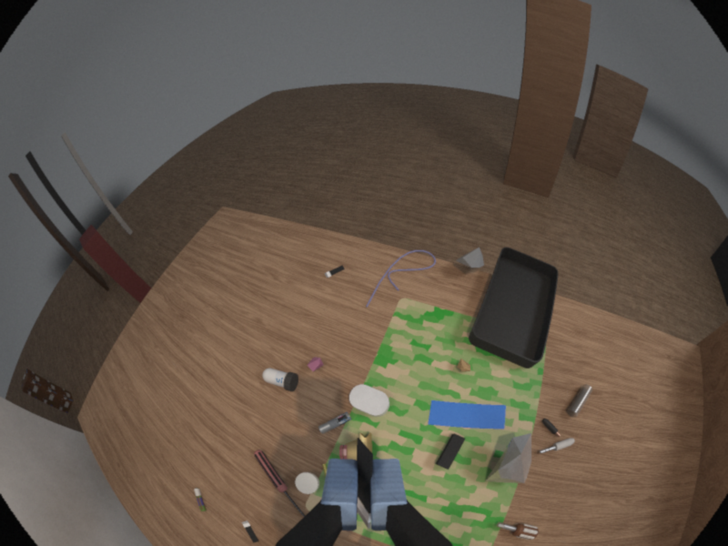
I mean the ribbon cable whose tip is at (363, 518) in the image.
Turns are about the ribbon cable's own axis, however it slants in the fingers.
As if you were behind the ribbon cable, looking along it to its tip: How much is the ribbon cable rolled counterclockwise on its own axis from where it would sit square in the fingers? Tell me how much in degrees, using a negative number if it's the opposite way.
+23
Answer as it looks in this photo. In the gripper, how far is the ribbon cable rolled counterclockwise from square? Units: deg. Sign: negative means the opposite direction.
+23
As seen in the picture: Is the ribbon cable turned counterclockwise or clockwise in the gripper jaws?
counterclockwise
